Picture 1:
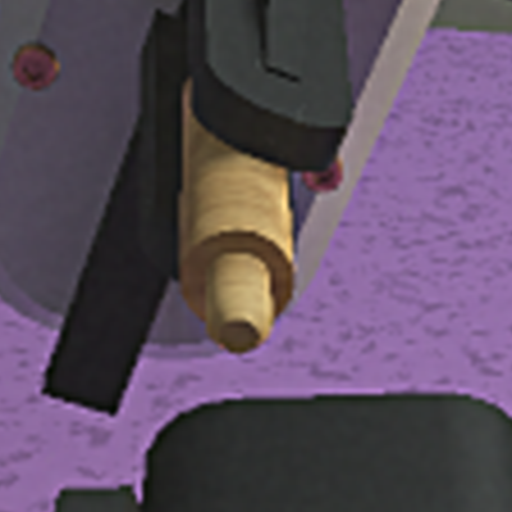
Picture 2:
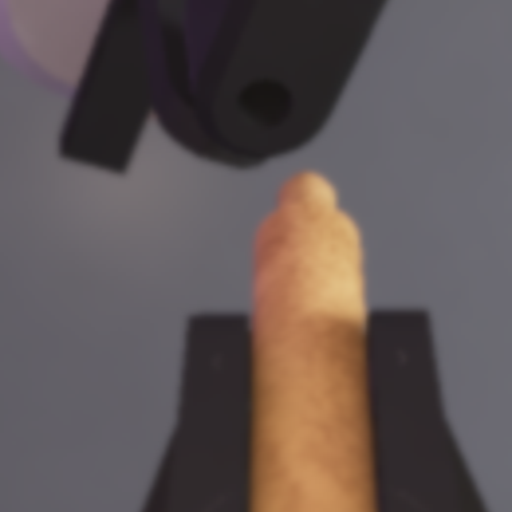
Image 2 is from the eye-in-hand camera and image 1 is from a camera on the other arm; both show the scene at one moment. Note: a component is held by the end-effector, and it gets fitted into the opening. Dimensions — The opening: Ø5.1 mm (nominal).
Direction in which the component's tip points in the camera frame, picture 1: [0.07, 0.61, -0.79]
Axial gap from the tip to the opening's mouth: 11 mm
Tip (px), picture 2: (305, 186)
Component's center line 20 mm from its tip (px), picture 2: (309, 340)
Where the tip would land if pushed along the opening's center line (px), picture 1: (235, 429)
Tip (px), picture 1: (239, 337)
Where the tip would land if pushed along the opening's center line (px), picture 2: (291, 119)
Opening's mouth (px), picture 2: (264, 104)
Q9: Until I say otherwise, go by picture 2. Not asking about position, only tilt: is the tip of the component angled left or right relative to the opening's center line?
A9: Right
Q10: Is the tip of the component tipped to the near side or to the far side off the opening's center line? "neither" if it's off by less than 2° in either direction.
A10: neither
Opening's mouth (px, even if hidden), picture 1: (248, 462)
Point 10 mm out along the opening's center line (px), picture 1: (250, 374)
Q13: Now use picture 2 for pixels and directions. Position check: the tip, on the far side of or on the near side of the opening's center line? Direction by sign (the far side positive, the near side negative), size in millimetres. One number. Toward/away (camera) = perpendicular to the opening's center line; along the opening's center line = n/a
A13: 2
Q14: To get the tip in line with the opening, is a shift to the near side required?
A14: Yes
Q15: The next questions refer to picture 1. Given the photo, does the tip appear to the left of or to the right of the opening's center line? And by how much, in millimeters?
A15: 1 mm left
